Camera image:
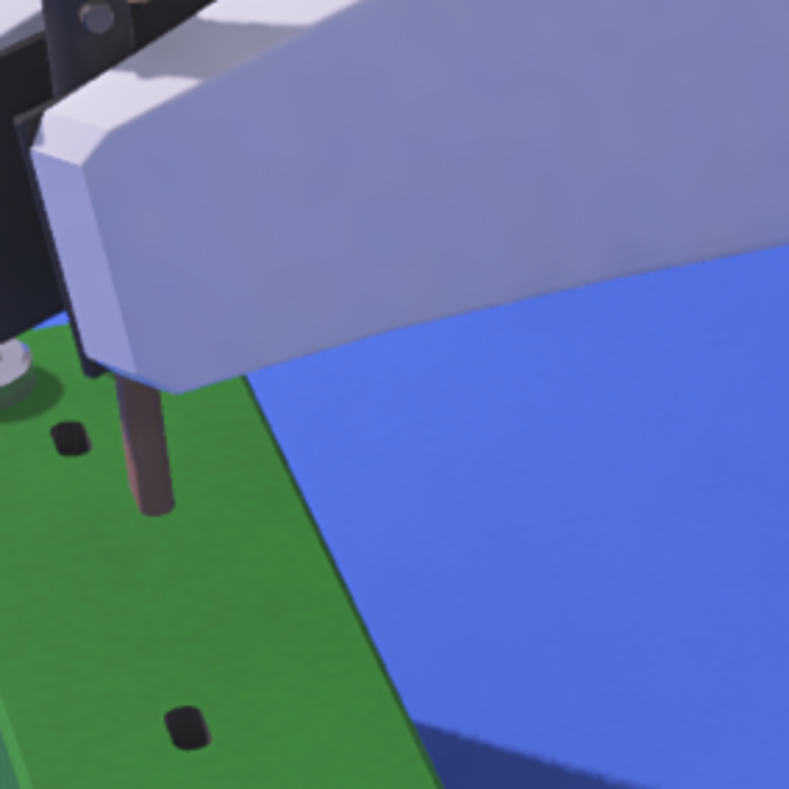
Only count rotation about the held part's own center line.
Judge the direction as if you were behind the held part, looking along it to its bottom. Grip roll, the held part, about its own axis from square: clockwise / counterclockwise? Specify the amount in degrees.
Clockwise, 28 deg
